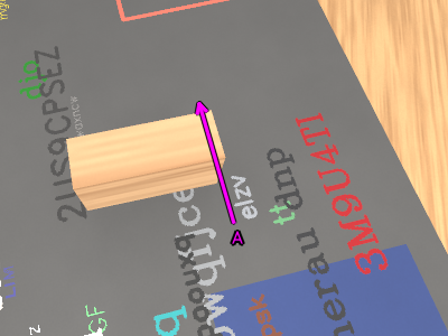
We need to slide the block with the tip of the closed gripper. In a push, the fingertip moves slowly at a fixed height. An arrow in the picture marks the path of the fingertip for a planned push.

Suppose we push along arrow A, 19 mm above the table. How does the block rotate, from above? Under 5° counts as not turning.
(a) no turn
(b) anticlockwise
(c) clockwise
b
